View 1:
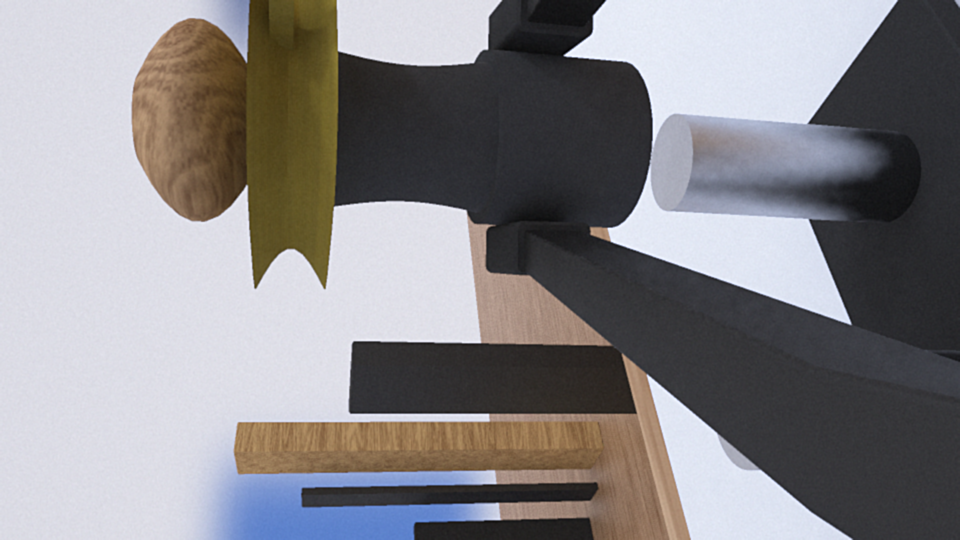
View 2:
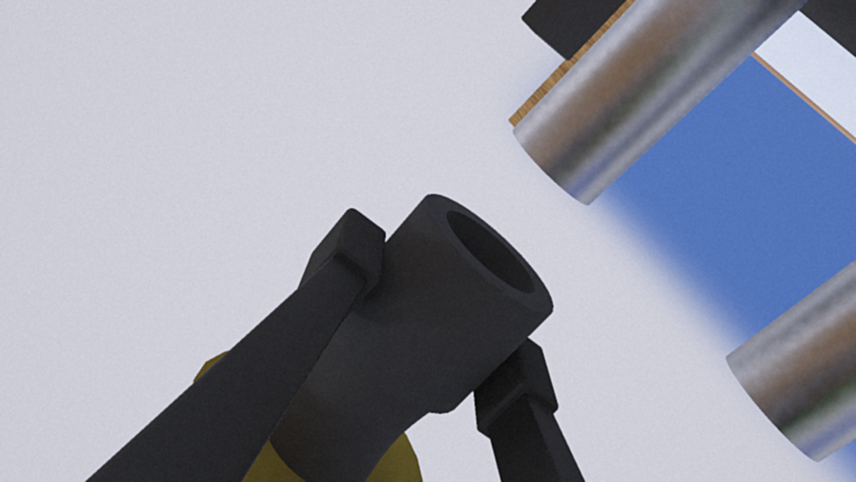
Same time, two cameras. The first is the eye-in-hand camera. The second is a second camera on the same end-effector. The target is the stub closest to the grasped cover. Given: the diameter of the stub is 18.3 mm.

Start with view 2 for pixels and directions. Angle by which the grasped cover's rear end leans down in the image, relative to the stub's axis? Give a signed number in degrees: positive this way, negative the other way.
3
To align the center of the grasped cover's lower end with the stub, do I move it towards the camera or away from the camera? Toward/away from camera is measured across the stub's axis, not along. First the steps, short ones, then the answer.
View 2: leading end at (491, 250), stub at (551, 166)
View 1: leading end at (614, 146), stub at (670, 162)
Let g be the gap along the axis, d the offset away from view 2's camera, and s the offset downward in view 2
s ≈ 3.0 mm
In view 2 it looks 16.4 mm out along the axis: 0.99 g - 0.15 d = 16.4
In view 1 it looks 9.4 mm out along the axis: 0.91 g + 0.36 d - 0.2 s = 9.4
Solving: g = 15.0 mm, d = -10.2 mm
Answer: away
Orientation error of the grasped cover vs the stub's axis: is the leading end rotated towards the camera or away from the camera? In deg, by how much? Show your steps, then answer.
Leading end at (491, 250)
50 mm back along its center line: (312, 441)
If it were straight, that would be at (310, 425)
The difference has a component of 9.9 px towards the camera
At about 3.54 px/mm, that's 9.9 / 3.54 = 2.8 mm
Its rear end leans asin(2.8 / 50) = 3° that way, so its leading end points away from the camera
Answer: 3° away
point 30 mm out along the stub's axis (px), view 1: (515, 152)
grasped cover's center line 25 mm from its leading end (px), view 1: (473, 138)
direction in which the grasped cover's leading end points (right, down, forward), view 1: [0.97, 0.01, 0.25]
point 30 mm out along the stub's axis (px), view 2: (435, 280)
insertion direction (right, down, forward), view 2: [0.65, -0.67, -0.35]
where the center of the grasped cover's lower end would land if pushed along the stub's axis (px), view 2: (557, 186)
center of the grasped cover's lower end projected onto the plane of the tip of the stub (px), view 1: (696, 151)
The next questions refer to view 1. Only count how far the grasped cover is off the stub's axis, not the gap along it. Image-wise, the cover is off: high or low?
High
